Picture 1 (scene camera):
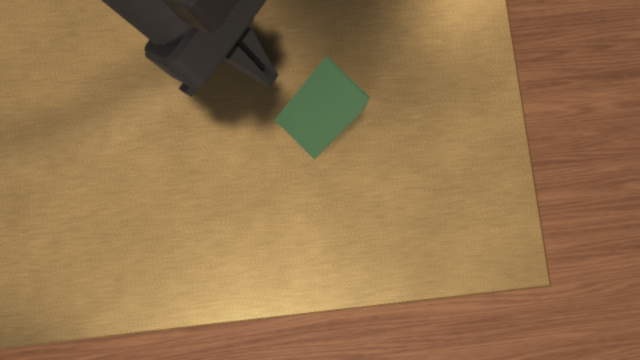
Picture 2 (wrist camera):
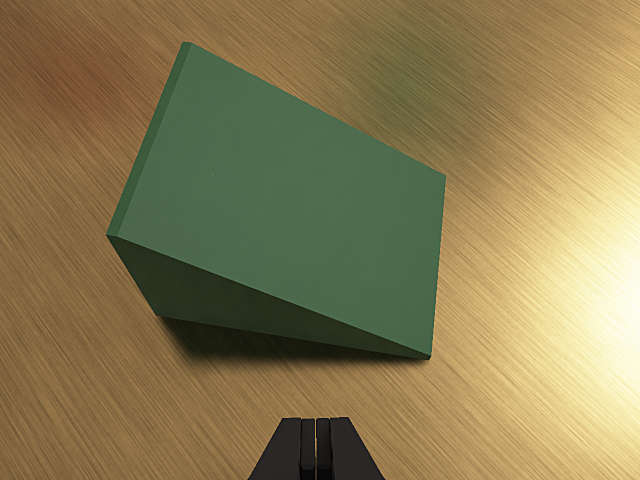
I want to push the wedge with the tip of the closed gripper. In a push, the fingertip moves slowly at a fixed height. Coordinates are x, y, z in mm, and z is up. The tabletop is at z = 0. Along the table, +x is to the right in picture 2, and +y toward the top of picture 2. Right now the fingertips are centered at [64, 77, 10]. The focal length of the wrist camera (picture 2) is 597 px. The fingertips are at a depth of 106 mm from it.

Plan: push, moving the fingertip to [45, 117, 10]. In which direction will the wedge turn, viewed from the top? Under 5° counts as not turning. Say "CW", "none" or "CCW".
CW
